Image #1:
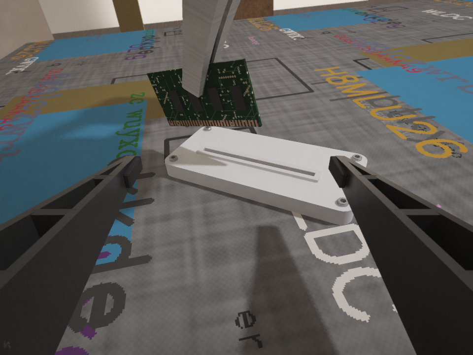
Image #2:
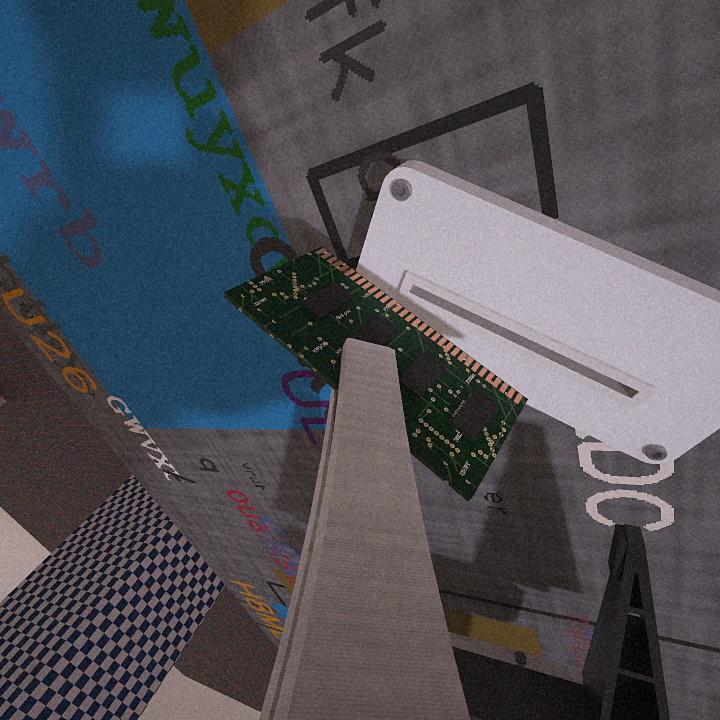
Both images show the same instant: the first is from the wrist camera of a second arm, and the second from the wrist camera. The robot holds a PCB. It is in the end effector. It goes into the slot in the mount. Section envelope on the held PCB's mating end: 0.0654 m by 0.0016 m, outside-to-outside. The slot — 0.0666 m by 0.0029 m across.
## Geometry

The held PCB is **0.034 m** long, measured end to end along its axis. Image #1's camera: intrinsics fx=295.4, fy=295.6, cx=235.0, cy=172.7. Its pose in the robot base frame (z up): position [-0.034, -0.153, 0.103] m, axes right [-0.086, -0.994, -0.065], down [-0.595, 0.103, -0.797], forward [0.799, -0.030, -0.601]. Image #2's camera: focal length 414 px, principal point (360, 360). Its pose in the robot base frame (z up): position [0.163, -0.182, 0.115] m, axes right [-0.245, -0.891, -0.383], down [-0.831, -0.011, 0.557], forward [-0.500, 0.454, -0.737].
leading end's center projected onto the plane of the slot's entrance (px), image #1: (214, 149)
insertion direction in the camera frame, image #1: [0.06, 0.80, 0.60]
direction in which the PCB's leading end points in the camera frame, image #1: [0.28, 0.80, 0.53]
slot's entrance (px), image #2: (518, 340)
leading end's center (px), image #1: (211, 125)
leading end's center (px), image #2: (417, 319)
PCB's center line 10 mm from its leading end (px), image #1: (205, 109)
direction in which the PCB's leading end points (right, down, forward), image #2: [0.58, -0.48, 0.66]
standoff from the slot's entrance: 15.5 mm
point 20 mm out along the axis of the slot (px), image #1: (253, 128)
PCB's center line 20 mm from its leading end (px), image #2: (373, 356)
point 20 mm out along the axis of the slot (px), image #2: (510, 383)
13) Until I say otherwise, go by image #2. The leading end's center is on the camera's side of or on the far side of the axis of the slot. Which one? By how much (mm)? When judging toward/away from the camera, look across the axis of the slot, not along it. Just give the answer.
5.9 mm to the camera's side
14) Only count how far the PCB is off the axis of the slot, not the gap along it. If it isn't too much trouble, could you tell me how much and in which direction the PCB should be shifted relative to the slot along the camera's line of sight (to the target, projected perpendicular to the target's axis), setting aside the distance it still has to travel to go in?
5.9 mm away from the camera
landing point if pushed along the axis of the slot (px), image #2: (432, 292)
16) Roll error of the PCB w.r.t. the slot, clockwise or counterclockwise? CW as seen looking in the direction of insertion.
clockwise
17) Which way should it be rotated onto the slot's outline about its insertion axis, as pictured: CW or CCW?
CCW
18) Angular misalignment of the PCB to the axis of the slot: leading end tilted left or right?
right
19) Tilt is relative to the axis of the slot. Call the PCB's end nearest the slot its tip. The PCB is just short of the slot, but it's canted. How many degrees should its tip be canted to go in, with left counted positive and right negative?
+13°
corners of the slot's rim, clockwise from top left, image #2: (412, 284), (638, 391), (631, 398), (408, 292)
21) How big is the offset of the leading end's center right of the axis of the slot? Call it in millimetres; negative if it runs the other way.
-26.5
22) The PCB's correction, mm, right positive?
26.5 mm
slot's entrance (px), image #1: (254, 160)
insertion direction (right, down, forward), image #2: [0.38, -0.56, 0.74]
